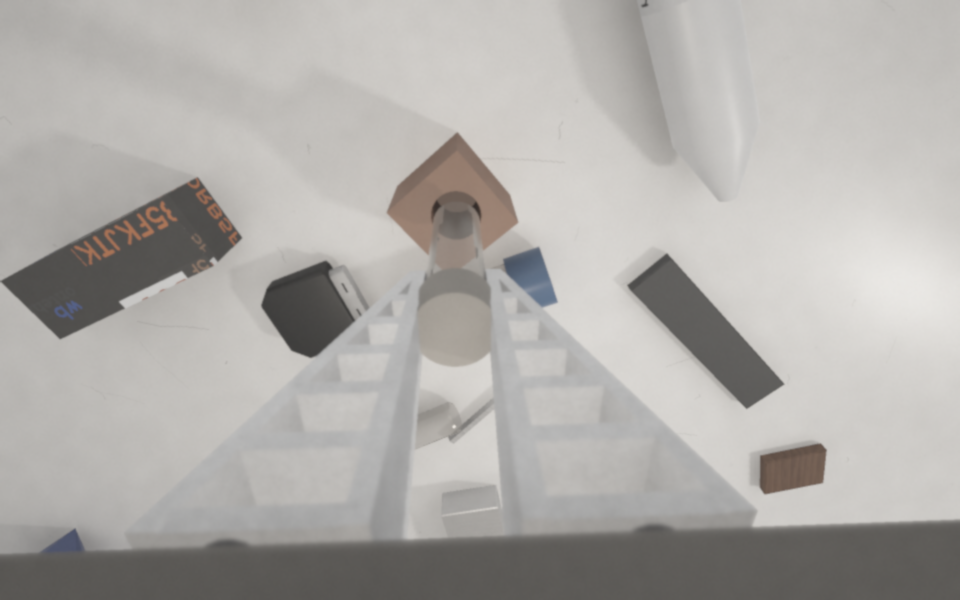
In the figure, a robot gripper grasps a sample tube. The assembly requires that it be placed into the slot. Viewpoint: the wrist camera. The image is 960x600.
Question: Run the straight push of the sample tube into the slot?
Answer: Yes. It's lined up and straight, so slide it straight in.
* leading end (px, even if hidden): (456, 222)
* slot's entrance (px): (456, 215)
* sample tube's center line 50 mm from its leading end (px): (455, 300)
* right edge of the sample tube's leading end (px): (477, 223)
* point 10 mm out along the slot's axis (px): (455, 226)
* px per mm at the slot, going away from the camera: 3.0
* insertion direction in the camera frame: [-0.04, -0.47, 0.88]
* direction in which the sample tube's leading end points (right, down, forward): [-0.04, -0.47, 0.88]
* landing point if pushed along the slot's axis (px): (456, 216)
